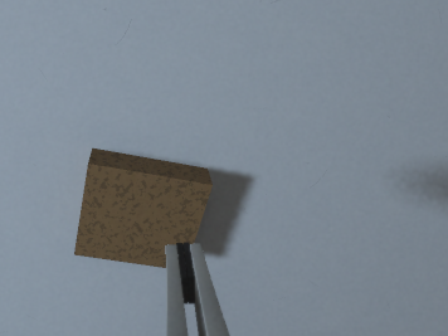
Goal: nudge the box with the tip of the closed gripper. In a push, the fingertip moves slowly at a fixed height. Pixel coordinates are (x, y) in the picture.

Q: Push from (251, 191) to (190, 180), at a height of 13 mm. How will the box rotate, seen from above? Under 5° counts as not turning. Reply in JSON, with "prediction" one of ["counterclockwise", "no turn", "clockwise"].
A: {"prediction": "counterclockwise"}
